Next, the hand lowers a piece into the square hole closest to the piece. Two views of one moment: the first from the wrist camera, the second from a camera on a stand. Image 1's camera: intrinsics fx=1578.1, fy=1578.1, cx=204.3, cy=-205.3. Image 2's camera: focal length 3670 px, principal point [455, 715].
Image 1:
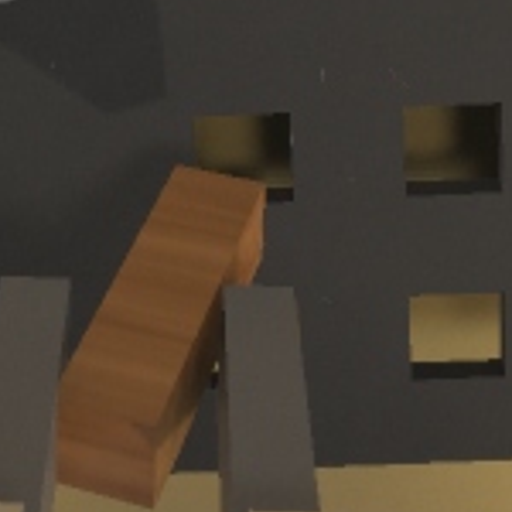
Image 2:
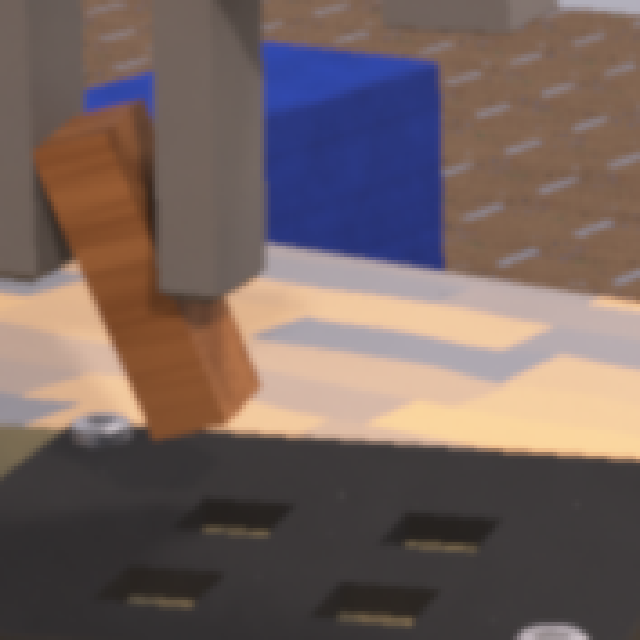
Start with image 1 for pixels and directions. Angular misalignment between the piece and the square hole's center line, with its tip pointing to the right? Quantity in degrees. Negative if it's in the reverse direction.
17
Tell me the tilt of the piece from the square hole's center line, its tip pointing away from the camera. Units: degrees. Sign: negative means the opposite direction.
-10
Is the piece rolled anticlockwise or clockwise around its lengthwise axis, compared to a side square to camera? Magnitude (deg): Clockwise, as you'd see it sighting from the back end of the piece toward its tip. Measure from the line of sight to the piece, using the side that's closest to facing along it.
19 deg anticlockwise
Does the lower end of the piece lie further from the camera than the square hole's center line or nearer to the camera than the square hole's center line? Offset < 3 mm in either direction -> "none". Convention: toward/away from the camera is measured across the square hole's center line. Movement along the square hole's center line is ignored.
none
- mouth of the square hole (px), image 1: [243, 159]
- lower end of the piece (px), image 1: [219, 211]
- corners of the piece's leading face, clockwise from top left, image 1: [176, 164], [264, 183], [261, 257], [175, 237]
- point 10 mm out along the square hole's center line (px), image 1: [244, 208]
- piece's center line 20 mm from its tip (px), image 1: [148, 358]
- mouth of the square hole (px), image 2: [235, 516]
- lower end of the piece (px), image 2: [207, 413]
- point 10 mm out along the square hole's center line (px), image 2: [230, 419]
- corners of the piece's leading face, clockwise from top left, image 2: [188, 401], [262, 386], [227, 425], [153, 440]
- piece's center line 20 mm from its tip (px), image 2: [130, 228]
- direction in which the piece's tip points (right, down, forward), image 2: [0.35, 0.85, 0.39]
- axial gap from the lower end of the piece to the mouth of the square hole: 10 mm
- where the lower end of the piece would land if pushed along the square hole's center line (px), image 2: [212, 514]
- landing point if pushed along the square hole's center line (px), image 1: [219, 159]
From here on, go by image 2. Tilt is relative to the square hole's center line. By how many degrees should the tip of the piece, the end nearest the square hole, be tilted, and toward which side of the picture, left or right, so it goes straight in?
19° to the left
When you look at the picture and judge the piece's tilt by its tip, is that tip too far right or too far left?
The tip is too far right.
